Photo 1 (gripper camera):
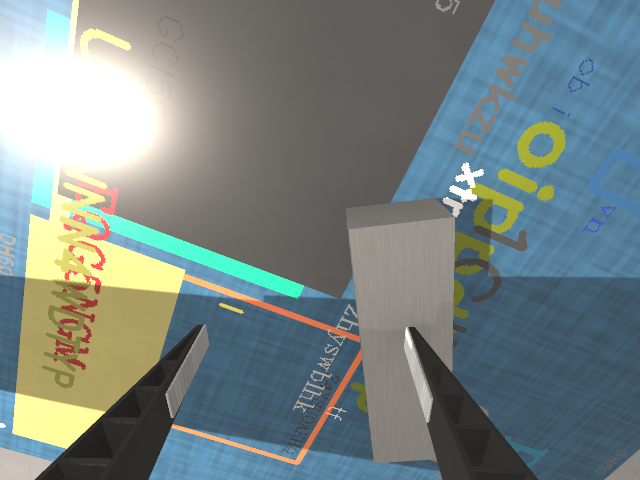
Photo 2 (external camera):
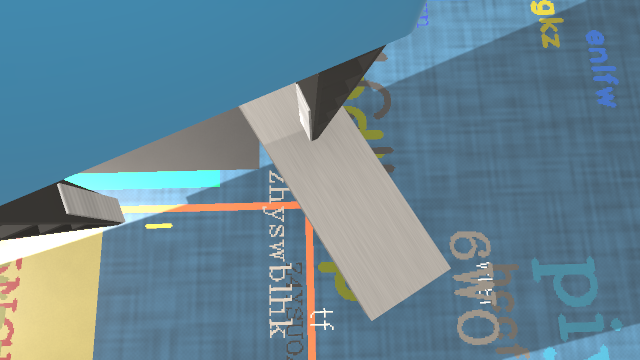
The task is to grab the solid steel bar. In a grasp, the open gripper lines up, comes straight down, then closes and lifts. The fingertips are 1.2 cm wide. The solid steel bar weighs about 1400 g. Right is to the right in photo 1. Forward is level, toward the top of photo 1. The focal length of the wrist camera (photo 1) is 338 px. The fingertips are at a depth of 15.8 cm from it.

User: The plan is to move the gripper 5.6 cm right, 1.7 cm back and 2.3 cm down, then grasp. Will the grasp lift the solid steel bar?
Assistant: Yes
